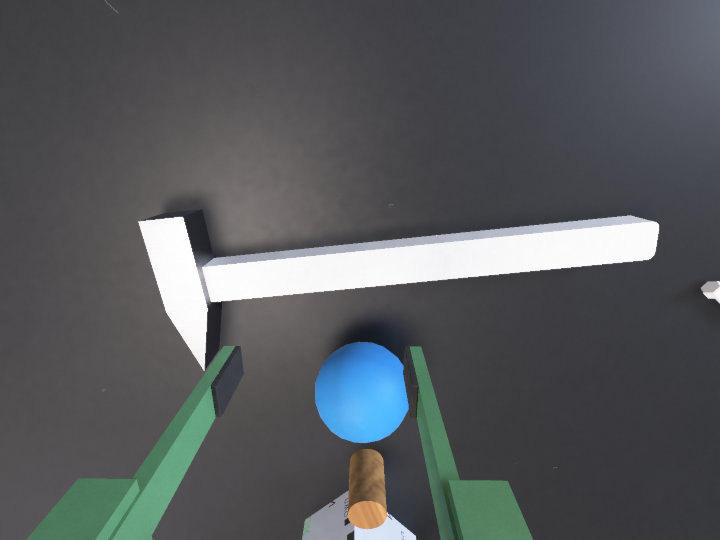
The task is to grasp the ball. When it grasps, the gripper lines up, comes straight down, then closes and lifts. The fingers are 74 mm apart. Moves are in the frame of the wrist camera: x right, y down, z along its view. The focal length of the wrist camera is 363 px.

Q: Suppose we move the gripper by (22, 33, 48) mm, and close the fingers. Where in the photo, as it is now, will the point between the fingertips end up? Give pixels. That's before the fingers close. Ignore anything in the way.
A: (368, 395)

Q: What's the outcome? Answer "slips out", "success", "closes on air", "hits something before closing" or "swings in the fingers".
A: success
